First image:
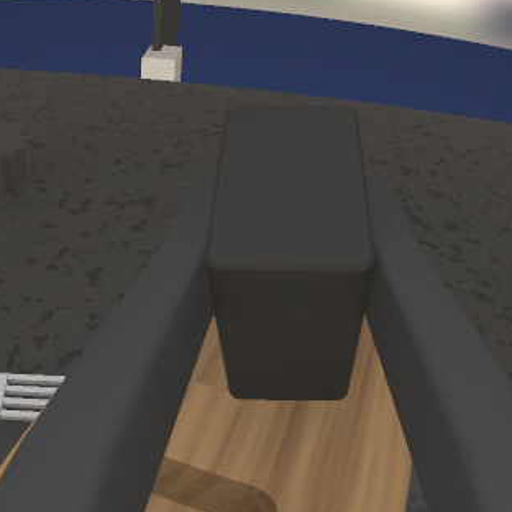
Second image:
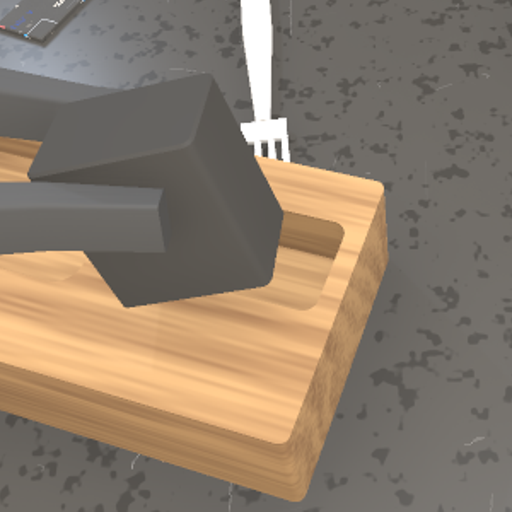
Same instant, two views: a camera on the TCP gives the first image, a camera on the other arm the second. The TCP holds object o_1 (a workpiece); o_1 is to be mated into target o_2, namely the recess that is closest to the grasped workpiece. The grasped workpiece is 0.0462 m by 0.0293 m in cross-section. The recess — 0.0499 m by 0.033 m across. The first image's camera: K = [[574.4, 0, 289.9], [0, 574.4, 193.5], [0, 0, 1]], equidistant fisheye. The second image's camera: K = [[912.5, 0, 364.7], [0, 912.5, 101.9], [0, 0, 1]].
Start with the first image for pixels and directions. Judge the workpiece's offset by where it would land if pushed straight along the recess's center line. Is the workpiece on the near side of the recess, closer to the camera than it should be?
Yes
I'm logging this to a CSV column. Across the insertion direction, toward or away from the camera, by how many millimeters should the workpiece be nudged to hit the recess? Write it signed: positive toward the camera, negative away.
-10.2
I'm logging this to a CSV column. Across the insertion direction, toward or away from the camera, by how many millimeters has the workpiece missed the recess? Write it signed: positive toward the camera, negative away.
10.2
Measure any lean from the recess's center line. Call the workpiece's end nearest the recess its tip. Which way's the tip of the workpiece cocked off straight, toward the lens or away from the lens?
Away
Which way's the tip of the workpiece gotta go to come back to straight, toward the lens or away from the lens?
Toward
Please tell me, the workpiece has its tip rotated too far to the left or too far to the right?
Too far to the right.
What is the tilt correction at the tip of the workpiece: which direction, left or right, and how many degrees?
Left, 6°
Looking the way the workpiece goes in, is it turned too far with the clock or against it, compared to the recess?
Against it
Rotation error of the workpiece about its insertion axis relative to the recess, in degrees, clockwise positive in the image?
-15
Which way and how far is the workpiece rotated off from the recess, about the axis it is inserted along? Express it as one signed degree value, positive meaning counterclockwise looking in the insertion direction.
+15°
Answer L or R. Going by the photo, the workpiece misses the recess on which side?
R
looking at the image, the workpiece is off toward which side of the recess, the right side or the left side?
the right side
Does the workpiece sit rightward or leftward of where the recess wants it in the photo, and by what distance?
Rightward, 13.7 mm
